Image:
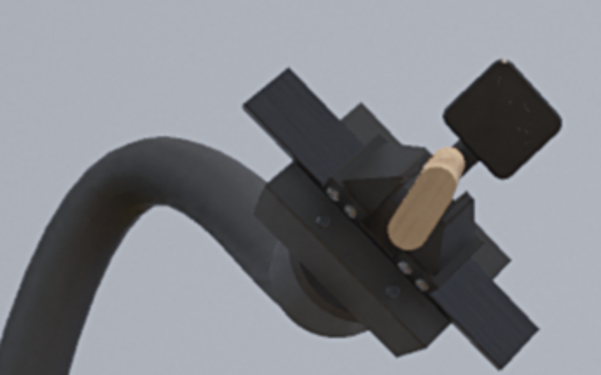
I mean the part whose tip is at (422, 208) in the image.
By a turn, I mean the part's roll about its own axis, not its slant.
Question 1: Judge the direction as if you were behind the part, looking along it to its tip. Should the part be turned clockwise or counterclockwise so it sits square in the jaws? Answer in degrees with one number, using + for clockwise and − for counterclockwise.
-14

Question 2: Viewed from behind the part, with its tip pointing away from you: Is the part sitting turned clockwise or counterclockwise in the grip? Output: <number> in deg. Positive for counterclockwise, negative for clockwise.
-14
